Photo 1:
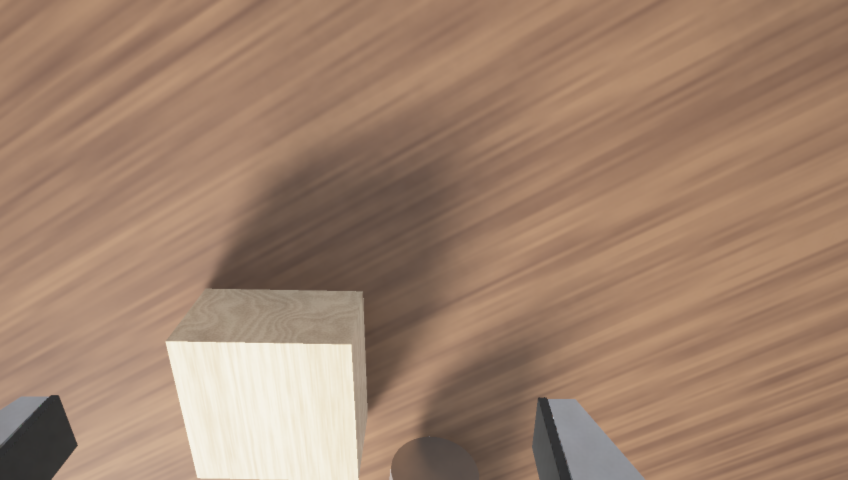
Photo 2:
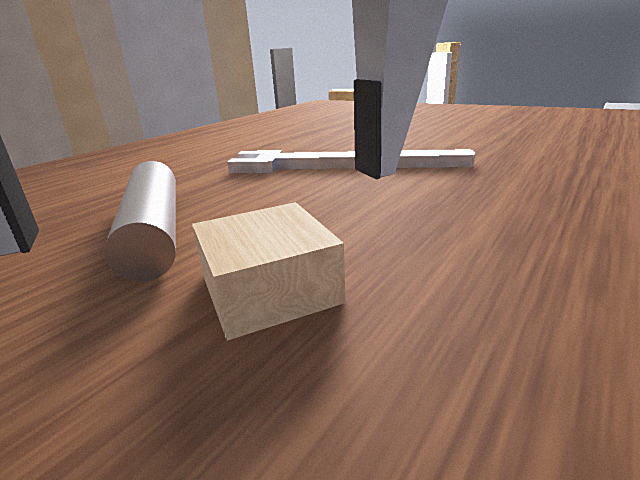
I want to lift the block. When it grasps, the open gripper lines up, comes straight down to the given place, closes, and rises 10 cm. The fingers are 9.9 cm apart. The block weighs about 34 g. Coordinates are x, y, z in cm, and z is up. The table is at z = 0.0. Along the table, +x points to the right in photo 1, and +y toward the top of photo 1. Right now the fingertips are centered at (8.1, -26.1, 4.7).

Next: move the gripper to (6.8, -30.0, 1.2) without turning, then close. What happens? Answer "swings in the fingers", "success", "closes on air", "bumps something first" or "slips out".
success

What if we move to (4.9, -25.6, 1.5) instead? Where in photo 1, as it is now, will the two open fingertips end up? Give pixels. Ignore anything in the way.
(18, 315) and (390, 317)

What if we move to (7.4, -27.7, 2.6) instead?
(109, 404) and (485, 406)

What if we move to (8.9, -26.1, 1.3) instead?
(177, 326) and (539, 327)
